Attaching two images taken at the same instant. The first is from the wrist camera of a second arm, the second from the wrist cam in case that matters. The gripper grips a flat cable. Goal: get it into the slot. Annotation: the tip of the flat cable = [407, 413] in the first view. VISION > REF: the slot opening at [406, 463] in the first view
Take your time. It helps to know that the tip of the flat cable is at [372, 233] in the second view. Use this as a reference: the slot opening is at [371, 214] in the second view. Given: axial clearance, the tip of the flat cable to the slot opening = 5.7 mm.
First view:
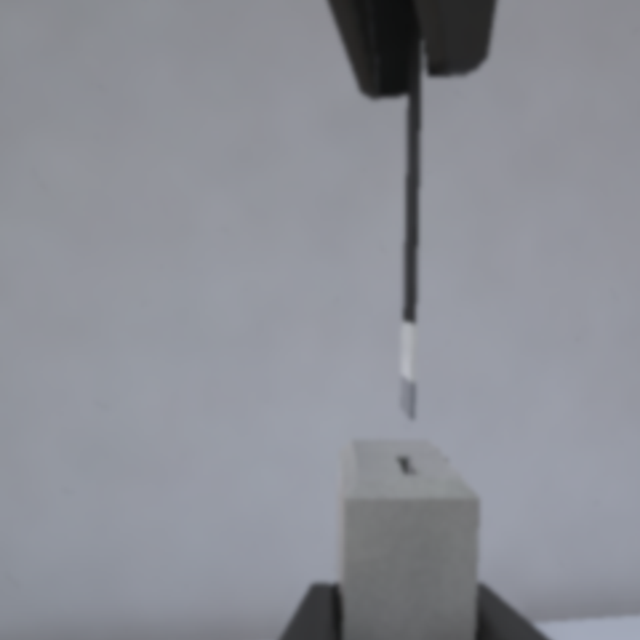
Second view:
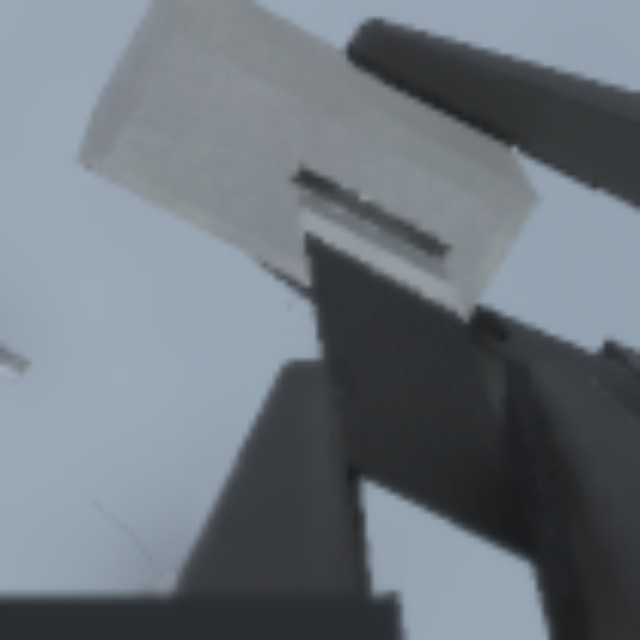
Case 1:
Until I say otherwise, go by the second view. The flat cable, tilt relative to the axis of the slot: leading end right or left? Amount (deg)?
0.4 degrees left
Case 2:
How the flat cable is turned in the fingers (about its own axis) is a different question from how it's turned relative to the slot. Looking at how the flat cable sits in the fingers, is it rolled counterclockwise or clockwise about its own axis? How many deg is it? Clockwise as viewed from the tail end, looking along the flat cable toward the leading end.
29.1 degrees clockwise
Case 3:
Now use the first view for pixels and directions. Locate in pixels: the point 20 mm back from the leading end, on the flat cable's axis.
[411, 227]
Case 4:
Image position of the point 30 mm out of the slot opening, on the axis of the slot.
[412, 184]
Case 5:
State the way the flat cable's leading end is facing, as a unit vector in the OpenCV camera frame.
[0.00, 0.97, 0.23]
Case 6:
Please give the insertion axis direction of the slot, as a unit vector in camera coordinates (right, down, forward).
[0.00, 0.98, 0.22]
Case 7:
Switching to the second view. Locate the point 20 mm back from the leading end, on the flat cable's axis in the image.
[395, 325]
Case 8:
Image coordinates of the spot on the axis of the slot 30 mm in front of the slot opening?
[403, 348]
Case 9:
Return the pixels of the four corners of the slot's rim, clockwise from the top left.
[300, 166], [450, 246], [441, 262], [291, 182]
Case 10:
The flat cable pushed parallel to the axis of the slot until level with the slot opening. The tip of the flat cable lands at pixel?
[367, 212]
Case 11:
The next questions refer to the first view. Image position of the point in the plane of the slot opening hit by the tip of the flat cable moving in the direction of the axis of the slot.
[406, 463]
